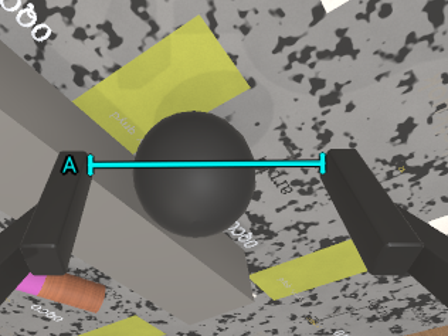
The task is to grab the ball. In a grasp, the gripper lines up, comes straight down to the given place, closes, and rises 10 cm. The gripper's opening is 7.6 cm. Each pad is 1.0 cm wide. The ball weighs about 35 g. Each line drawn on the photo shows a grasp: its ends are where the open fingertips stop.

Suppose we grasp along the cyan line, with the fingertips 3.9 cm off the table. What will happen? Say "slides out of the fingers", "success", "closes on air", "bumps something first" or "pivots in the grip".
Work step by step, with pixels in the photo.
Open fingertips: (90, 165) and (322, 163)
Way in: clear.
The fingers overlap it by 0.5 cm from their tips.
They meet a corner or a slope.
That's too steep for friction to hold.
Answer: slides out of the fingers
